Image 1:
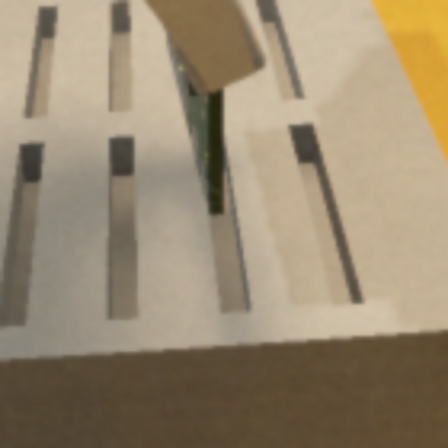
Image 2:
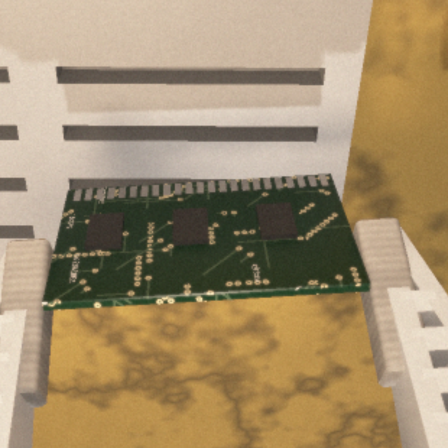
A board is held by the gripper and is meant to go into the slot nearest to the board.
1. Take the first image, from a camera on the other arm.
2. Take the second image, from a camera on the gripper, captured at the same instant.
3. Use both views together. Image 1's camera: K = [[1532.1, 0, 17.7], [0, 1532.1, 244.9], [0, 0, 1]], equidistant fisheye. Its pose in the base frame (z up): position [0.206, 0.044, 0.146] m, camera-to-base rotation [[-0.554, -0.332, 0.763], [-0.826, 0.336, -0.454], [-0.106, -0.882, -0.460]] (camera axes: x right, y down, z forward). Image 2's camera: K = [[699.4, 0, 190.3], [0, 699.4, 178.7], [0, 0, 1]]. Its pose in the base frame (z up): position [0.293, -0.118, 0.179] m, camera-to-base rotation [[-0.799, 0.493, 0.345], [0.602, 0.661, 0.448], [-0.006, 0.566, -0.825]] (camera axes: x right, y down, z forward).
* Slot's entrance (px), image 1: [222, 210]
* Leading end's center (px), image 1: [192, 121]
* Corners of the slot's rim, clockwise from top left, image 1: [198, 130], [223, 129], [251, 311], [220, 313]
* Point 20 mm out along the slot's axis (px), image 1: [214, 58]
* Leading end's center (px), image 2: [199, 184]
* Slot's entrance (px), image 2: [190, 133]
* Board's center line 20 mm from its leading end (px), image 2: [203, 253]
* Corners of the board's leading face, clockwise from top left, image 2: [70, 189], [328, 173], [327, 180], [71, 196]
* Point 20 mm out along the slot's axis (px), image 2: [189, 193]
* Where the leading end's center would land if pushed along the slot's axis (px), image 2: [199, 147]
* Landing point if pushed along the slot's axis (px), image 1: [198, 218]
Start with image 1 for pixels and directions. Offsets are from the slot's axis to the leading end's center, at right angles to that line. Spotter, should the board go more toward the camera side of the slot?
No
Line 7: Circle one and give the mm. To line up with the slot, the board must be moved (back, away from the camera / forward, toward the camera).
Back, away from the camera, 1.8 mm
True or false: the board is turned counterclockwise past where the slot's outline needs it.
True
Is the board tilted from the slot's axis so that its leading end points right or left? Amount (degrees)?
2° left
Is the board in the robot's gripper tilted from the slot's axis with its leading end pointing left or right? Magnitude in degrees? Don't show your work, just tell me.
2° left
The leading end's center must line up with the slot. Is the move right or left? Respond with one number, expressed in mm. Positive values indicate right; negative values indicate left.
3.0
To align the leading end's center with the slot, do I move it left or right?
Right
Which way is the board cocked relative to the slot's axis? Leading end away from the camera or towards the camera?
Away
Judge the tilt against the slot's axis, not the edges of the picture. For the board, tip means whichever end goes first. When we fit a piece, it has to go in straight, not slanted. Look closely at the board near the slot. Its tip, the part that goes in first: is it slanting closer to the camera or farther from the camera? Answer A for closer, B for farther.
B
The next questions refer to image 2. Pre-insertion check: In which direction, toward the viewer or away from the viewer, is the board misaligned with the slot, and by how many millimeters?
Away from the viewer, 3.1 mm
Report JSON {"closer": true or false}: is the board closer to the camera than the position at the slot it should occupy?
{"closer": false}
